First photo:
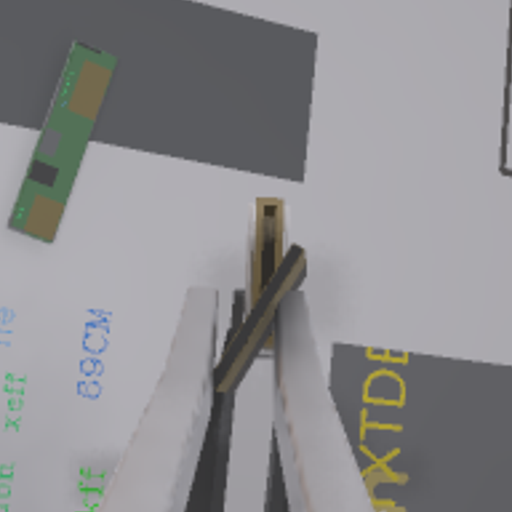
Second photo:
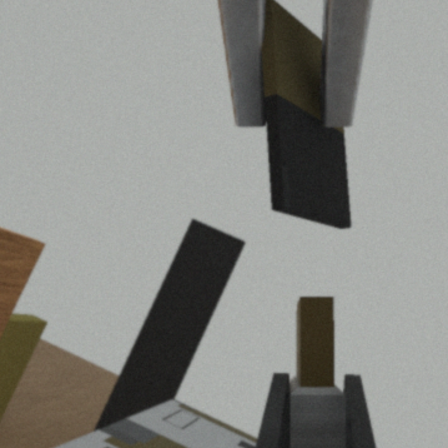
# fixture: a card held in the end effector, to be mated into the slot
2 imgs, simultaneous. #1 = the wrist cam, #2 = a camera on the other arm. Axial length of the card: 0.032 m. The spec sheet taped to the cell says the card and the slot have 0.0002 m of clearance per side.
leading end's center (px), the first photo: (265, 330)
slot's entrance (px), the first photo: (267, 269)
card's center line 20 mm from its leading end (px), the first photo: (259, 322)
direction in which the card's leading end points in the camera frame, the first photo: [0.04, 0.16, 0.99]
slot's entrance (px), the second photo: (313, 301)
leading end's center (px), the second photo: (315, 220)
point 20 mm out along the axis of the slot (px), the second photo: (312, 189)
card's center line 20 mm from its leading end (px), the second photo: (307, 98)
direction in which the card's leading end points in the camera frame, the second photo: [0.06, 0.99, -0.12]
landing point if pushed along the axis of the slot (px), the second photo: (315, 296)
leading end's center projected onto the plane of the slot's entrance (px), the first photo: (264, 335)
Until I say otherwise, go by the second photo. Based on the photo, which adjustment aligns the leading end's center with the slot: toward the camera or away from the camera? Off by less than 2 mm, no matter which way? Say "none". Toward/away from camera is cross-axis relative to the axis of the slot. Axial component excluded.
away
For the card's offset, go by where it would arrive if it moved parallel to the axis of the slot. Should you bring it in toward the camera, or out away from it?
Out away from it
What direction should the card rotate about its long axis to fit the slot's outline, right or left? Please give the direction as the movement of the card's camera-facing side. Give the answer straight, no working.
right
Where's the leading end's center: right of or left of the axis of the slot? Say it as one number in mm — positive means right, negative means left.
0.4
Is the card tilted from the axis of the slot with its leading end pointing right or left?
right
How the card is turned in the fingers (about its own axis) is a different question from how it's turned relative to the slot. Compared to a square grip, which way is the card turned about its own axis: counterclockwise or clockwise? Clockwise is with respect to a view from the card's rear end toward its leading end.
clockwise
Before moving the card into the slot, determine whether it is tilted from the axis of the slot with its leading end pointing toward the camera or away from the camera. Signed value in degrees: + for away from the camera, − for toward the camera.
0
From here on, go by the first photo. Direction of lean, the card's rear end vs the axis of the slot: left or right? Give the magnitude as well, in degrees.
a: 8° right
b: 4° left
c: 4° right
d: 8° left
b
